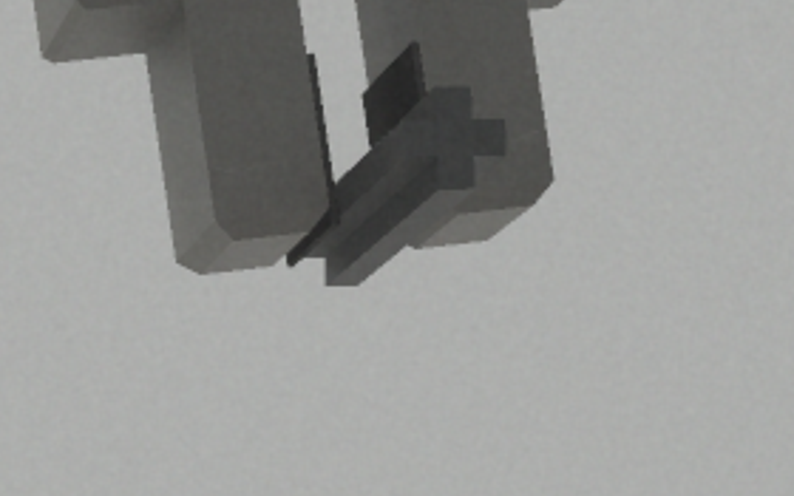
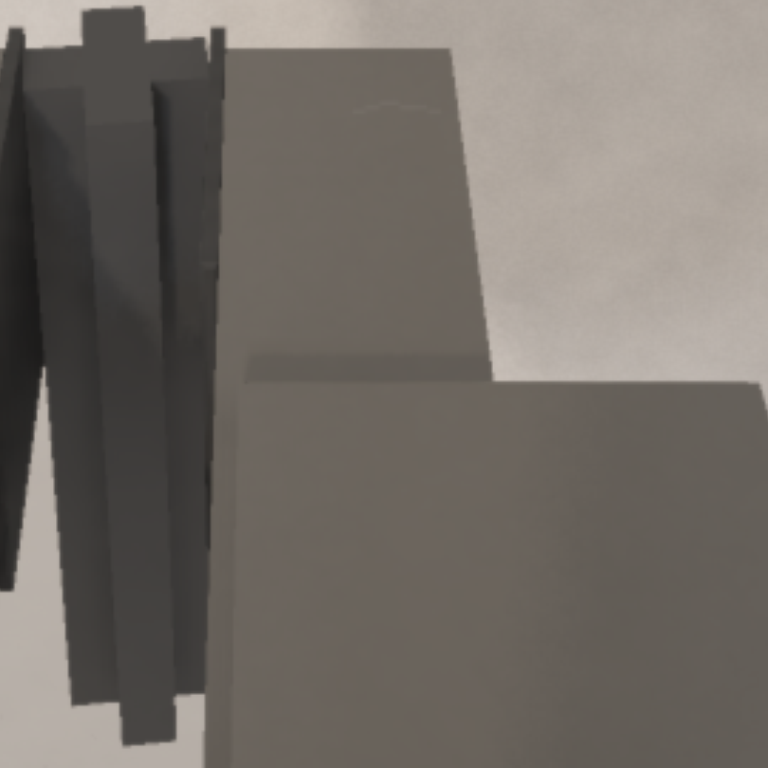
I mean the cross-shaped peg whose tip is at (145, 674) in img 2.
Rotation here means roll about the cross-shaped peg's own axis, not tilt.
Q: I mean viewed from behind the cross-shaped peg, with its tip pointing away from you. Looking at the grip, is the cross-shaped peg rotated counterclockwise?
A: yes
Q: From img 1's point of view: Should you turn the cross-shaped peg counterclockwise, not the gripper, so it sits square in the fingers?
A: yes
